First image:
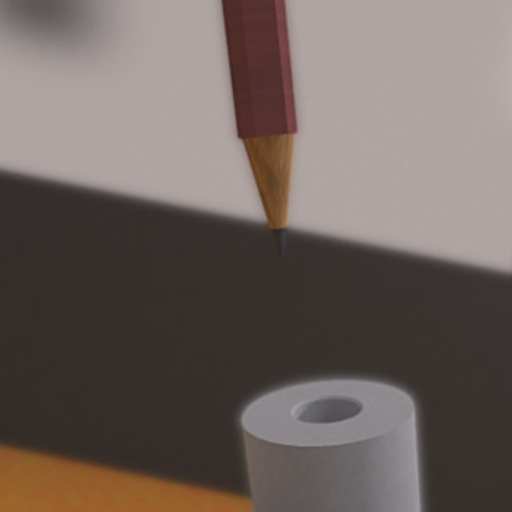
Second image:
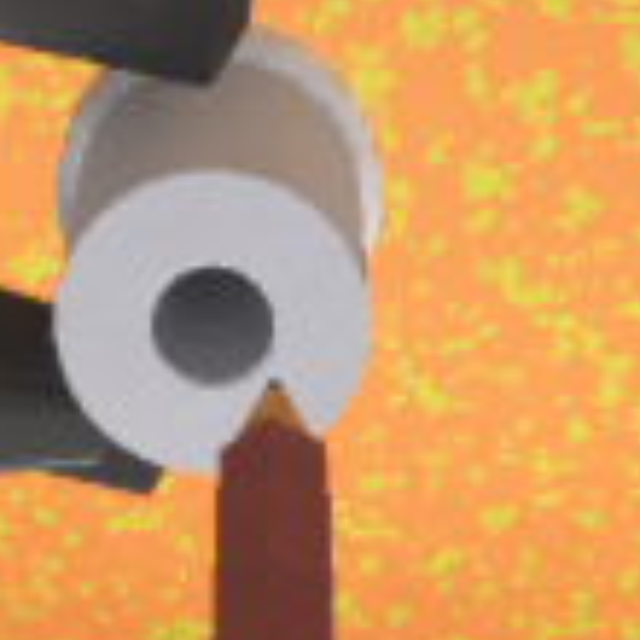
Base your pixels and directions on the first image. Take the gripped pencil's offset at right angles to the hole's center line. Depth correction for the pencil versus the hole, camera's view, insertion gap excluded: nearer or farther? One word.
nearer
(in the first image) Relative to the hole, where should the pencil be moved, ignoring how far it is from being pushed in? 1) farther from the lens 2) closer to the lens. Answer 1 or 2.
2
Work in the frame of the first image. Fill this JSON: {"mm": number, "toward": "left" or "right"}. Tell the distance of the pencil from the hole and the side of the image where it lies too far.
{"mm": 3.8, "toward": "left"}
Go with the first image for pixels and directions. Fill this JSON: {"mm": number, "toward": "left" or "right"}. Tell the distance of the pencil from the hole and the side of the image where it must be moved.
{"mm": 3.8, "toward": "right"}
